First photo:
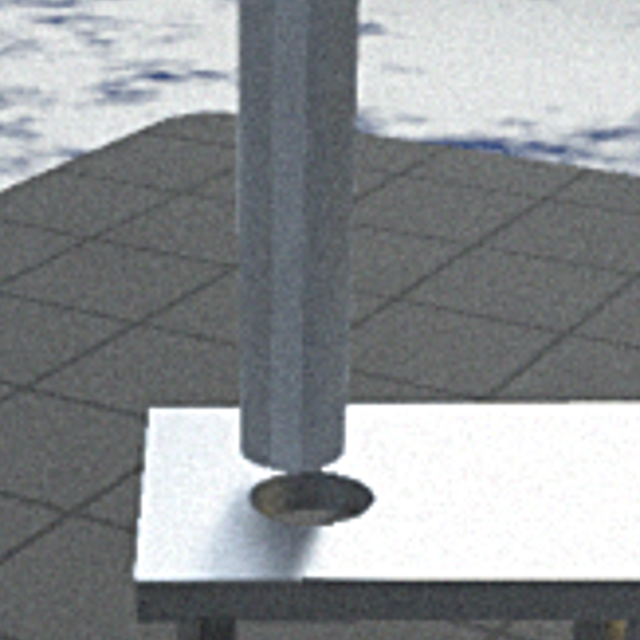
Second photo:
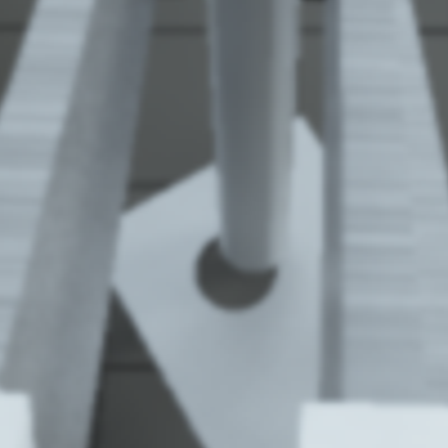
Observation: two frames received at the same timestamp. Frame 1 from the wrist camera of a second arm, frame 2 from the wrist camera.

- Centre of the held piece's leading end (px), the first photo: [292, 449]
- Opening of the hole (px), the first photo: [312, 497]
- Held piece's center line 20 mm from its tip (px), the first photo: [295, 215]
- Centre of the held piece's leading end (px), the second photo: [254, 238]
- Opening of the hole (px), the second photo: [235, 270]
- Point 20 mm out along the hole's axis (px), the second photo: [234, 209]
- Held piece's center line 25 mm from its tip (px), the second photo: [254, 156]
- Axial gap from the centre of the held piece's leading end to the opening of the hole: 3 mm
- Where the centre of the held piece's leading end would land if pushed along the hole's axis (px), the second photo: [254, 245]
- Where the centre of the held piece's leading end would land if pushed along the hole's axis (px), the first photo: [292, 477]
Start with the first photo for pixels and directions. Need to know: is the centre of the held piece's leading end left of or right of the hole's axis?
Left
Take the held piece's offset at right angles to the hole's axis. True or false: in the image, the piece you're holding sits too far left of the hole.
True
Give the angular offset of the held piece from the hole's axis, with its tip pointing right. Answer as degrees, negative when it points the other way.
0
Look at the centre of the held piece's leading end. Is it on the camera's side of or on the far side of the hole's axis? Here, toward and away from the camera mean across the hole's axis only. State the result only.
Far side
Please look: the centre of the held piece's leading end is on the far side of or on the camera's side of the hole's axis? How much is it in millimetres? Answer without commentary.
4 mm to the far side
